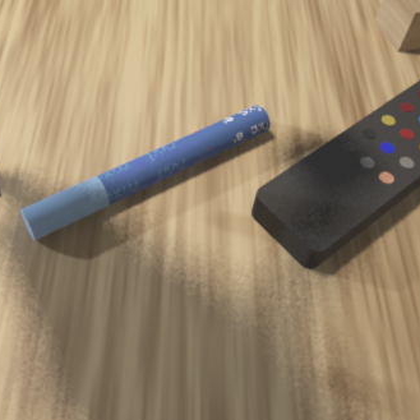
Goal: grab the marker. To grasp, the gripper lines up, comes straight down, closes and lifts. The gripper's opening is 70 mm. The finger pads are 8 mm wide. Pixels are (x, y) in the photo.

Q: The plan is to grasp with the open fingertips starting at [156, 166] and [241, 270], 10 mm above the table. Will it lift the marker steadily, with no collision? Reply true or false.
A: false
